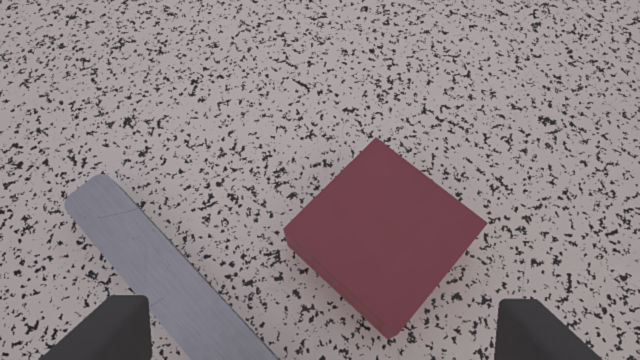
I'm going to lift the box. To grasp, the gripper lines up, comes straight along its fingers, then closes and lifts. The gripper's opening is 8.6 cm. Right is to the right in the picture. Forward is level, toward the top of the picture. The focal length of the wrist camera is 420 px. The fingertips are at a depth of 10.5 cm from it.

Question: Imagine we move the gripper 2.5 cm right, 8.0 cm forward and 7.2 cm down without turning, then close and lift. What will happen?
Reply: It slips out of the fingers as they lift.

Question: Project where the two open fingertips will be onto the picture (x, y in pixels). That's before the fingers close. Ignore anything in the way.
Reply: (284, 166) and (462, 167)

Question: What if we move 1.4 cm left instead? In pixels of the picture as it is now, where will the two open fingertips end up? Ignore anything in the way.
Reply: (94, 327) and (437, 330)

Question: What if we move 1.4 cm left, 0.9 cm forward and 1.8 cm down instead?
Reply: (131, 300) and (419, 303)

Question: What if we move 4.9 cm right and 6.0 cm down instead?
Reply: (337, 342) and (564, 344)
